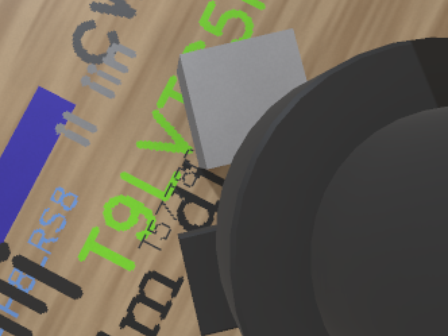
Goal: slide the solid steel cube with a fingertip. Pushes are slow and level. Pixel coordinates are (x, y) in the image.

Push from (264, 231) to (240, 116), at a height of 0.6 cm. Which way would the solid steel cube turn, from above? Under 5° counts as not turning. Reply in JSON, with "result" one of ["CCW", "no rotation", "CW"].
{"result": "no rotation"}

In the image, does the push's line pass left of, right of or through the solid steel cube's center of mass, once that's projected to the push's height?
Through it

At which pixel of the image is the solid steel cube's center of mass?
(242, 103)
